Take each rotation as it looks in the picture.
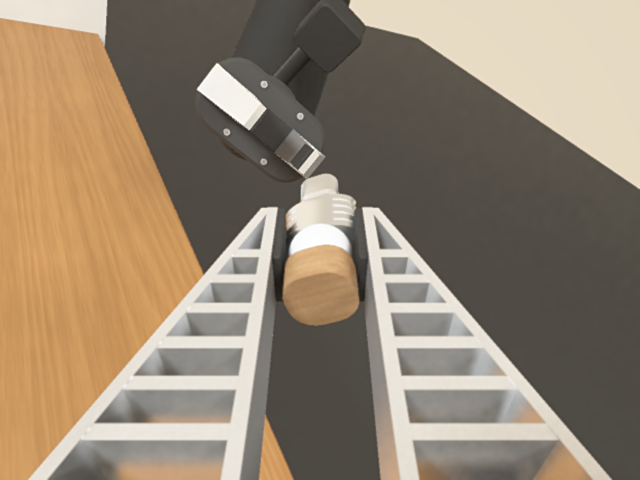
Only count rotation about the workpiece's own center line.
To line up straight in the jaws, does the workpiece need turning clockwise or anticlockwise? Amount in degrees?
19 degrees clockwise
